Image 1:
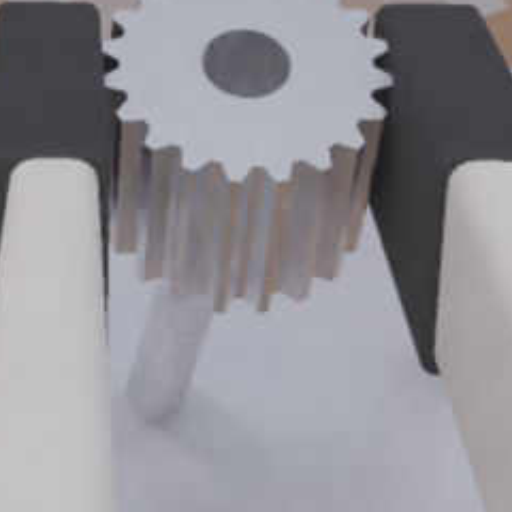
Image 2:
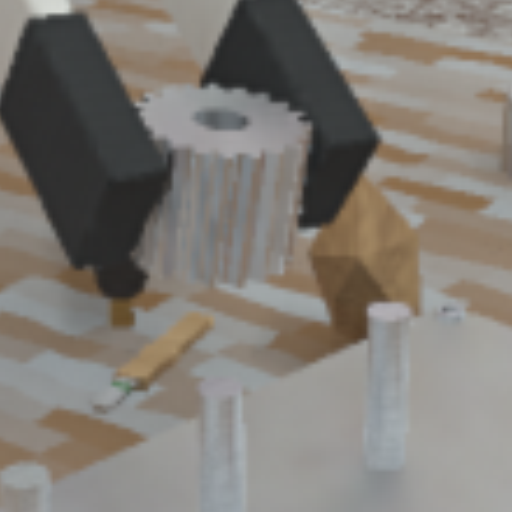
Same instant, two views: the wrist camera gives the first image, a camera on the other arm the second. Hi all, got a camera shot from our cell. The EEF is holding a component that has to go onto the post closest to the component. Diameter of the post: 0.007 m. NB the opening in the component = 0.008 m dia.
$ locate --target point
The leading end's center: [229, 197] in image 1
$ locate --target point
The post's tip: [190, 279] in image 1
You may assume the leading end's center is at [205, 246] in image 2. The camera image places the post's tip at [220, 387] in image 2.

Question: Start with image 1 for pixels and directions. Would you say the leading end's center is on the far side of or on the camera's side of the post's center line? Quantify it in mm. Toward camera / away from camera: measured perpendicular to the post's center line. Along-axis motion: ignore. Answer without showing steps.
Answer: 2.7 mm to the camera's side
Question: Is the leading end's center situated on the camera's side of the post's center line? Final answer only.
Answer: Yes
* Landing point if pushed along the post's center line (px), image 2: [207, 380]
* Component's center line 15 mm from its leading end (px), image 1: [241, 100]
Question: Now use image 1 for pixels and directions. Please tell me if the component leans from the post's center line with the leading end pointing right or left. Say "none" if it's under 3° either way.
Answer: Right
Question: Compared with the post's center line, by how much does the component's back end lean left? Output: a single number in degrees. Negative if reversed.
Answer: 6
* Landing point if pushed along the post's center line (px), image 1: [196, 305]
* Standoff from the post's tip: 22.4 mm
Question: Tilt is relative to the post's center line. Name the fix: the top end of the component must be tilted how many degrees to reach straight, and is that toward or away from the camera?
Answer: 4 degrees toward the camera
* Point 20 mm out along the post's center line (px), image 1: [219, 182]
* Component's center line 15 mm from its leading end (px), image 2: [216, 153]
